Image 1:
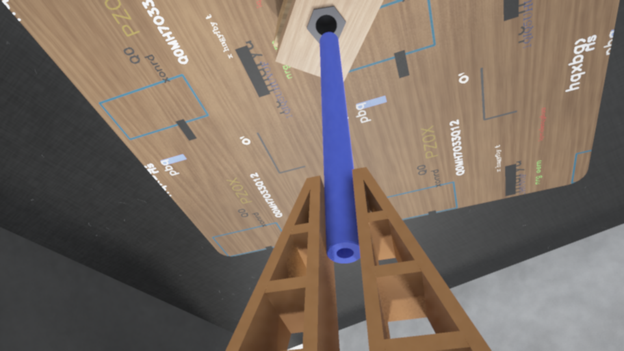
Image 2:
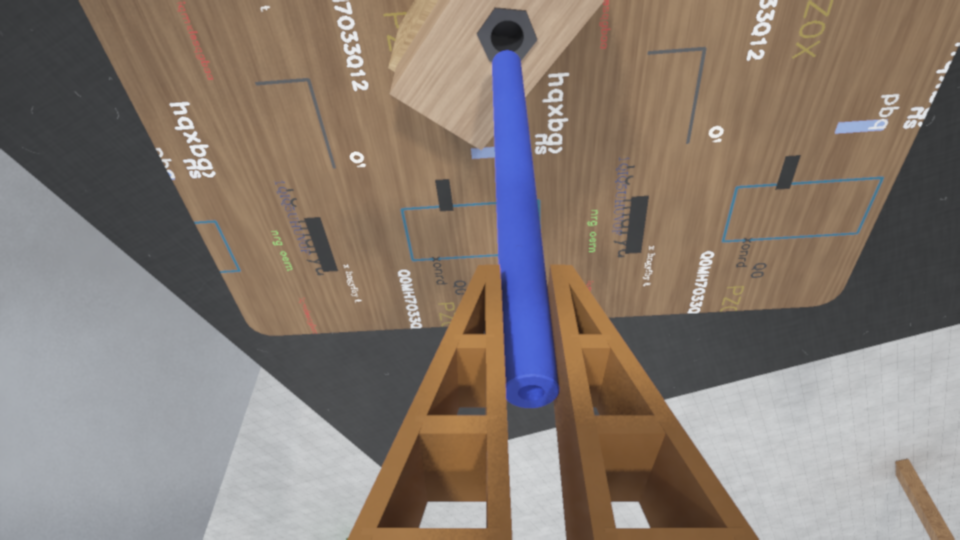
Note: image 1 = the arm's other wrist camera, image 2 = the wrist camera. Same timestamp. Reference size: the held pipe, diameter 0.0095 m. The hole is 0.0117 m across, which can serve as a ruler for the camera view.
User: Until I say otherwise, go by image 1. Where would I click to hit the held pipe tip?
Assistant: (329, 41)
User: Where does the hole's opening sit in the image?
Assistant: (326, 25)
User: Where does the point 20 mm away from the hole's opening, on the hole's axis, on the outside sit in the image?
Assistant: (327, 41)
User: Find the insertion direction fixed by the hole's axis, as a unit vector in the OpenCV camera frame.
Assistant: [0.00, -0.68, 0.73]
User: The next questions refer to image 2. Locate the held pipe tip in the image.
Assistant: (506, 65)
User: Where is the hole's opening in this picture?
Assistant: (507, 37)
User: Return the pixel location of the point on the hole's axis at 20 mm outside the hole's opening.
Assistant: (509, 61)
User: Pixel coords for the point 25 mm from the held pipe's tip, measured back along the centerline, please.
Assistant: (509, 101)
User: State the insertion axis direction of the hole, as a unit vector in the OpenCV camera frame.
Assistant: [0.00, -0.68, 0.73]
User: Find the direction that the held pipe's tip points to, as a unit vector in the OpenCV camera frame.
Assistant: [0.00, -0.68, 0.73]
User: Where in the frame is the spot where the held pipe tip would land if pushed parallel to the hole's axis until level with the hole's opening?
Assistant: (504, 38)
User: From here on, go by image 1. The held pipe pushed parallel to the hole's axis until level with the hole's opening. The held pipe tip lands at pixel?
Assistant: (327, 24)
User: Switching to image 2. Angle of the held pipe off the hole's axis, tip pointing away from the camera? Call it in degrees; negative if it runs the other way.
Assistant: 0
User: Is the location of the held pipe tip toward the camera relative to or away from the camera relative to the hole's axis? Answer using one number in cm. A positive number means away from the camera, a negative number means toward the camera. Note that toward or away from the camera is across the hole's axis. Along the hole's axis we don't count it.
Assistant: +0.04
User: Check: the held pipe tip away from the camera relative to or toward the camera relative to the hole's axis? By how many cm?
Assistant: 0.04 cm away
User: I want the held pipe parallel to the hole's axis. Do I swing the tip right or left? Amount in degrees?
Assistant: 0°
